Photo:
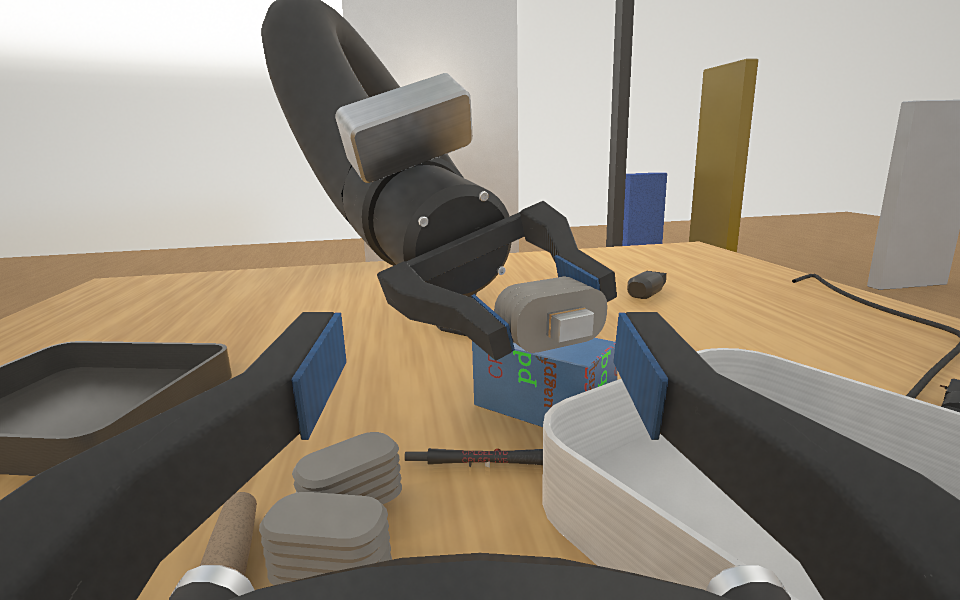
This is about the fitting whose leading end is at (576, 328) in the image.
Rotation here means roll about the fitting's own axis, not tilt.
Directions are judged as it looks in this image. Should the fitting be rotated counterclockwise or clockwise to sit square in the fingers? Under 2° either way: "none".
Counterclockwise
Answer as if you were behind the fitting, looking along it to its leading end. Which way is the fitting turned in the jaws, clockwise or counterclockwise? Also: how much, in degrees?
17° counterclockwise
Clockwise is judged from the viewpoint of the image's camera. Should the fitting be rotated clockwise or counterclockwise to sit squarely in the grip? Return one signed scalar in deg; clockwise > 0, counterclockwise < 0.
-17
